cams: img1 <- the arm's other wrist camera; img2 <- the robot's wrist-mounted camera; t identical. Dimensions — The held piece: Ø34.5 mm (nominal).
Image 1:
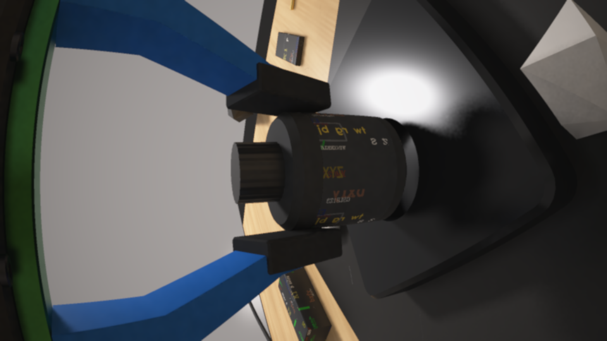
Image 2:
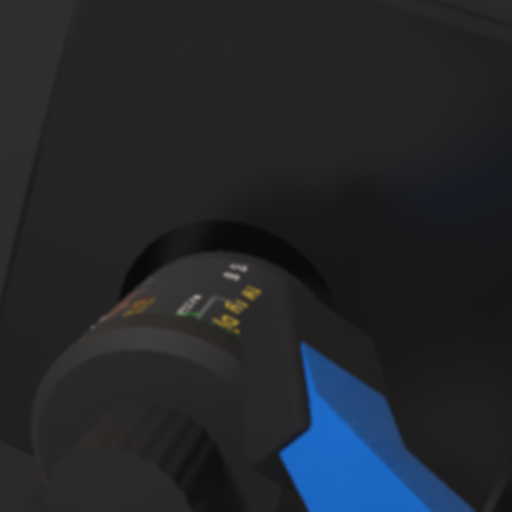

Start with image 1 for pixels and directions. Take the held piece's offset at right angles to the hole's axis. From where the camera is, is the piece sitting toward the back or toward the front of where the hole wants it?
front

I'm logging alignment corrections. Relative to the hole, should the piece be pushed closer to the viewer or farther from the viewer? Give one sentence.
It should be pushed farther from the viewer.
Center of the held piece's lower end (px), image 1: [377, 168]
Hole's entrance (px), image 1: [384, 169]
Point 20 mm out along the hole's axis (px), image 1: [333, 171]
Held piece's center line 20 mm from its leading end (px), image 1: [323, 170]
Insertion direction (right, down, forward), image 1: [0.93, -0.04, 0.36]
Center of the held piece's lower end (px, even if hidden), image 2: [231, 355]
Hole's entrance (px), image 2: [225, 330]
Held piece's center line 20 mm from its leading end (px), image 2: [192, 411]
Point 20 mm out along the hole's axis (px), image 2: [187, 382]
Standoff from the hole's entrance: 4.9 mm
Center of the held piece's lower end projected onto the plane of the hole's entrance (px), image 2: [239, 343]
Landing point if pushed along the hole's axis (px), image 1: [389, 168]

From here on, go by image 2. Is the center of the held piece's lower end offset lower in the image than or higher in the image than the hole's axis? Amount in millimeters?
1.9 mm lower
